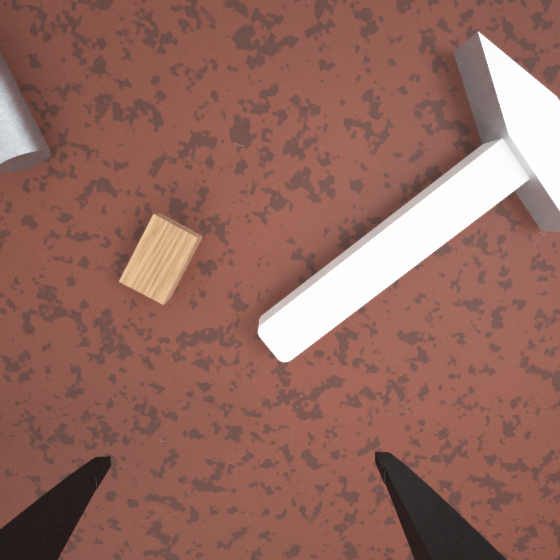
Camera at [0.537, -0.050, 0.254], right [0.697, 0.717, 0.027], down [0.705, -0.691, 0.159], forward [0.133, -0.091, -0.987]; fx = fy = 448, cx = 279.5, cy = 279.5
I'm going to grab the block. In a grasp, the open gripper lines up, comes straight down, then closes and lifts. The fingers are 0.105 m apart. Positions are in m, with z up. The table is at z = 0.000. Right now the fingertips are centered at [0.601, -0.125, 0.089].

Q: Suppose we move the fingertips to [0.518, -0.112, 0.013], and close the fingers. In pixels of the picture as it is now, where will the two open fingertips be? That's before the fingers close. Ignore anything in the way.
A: [59, 265] and [256, 264]

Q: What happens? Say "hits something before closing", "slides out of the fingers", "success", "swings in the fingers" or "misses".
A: success
